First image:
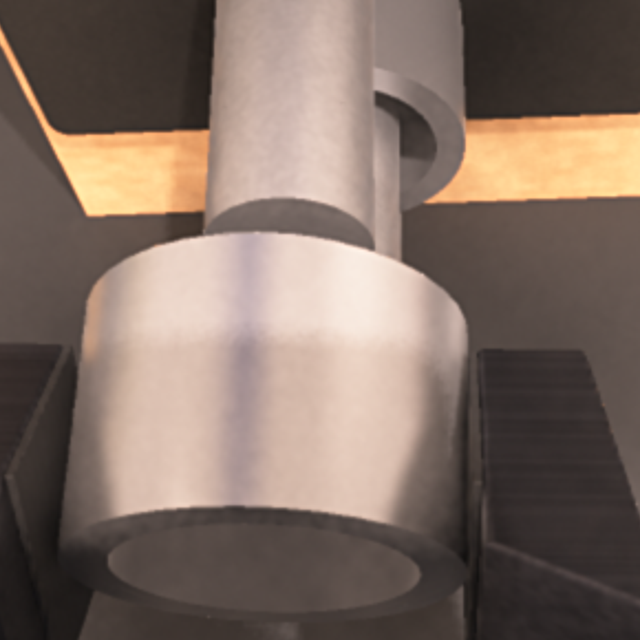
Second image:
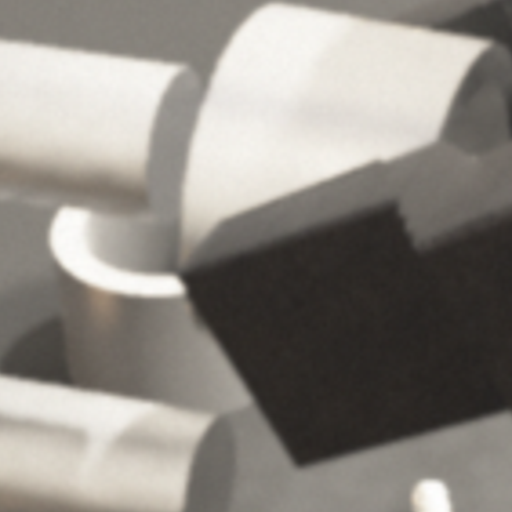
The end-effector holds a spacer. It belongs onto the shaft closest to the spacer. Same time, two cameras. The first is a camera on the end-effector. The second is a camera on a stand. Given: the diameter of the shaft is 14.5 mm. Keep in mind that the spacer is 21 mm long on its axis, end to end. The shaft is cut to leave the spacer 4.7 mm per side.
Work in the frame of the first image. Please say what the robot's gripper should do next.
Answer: It's lined up and straight, so guide it straight on.
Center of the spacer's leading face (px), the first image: [280, 331]
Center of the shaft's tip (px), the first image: [289, 247]
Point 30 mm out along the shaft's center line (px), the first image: [280, 586]
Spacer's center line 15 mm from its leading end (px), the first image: [270, 500]
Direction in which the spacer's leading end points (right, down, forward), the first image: [0.01, -0.94, 0.35]
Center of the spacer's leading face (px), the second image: [248, 176]
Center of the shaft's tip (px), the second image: [177, 146]
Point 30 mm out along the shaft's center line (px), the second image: [491, 193]
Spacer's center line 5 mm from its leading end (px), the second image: [300, 185]
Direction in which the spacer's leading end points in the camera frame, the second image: [-0.95, -0.20, 0.26]
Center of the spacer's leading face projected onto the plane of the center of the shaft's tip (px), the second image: [175, 164]
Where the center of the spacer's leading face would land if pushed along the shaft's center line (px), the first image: [282, 257]
